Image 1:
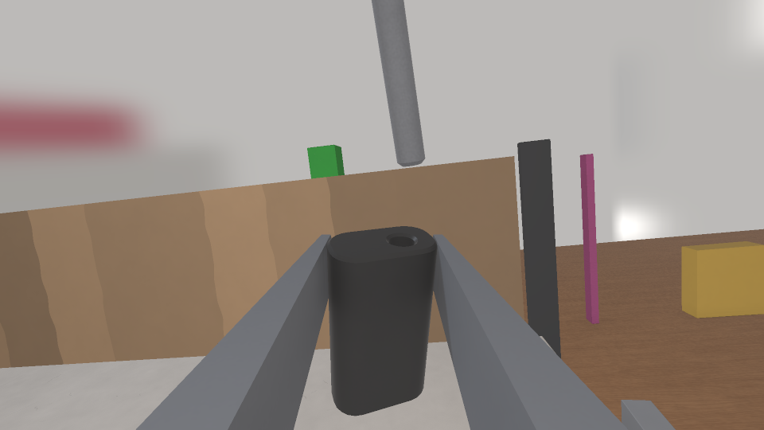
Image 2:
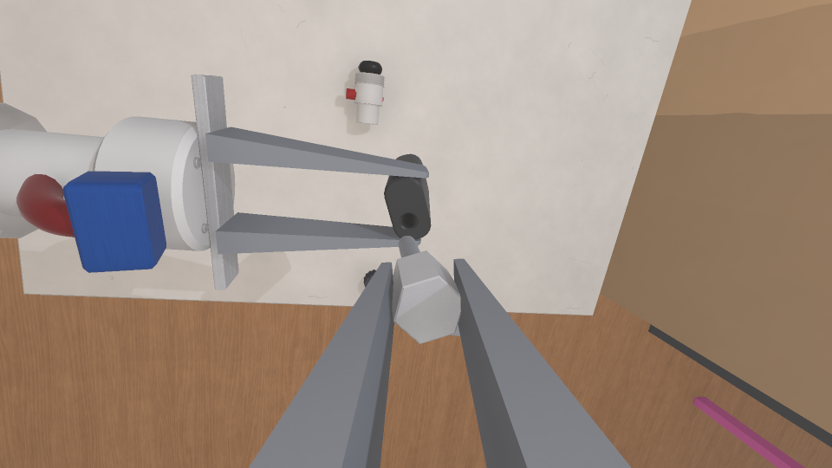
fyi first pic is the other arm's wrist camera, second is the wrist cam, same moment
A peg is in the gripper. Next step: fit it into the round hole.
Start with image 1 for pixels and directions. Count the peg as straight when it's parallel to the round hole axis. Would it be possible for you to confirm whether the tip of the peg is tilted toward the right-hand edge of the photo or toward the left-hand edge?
It is tilted toward the right-hand edge.
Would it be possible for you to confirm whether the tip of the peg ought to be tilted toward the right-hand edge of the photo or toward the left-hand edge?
It ought to be tilted toward the left-hand edge.
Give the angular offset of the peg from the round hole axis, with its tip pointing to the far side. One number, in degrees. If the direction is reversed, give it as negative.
-5
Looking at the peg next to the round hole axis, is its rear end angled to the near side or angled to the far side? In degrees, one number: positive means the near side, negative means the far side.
-5
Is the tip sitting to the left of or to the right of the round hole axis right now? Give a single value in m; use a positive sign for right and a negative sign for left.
0.002
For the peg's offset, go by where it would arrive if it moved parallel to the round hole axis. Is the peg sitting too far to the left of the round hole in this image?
No
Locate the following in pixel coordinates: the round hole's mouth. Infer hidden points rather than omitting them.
(401, 239)
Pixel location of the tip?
(411, 164)
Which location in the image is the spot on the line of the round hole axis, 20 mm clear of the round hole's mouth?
(405, 180)
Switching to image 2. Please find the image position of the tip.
(406, 243)
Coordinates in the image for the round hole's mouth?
(408, 221)
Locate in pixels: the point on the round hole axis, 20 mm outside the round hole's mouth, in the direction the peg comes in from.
(407, 236)
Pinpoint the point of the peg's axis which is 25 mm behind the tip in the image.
(411, 258)
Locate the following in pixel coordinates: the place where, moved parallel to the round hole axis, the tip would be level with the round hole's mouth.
(408, 224)
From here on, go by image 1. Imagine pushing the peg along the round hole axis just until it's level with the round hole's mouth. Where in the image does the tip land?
(407, 239)
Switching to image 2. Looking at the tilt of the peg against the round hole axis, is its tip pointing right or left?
Left
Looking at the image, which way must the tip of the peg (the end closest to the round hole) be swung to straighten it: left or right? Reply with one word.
right
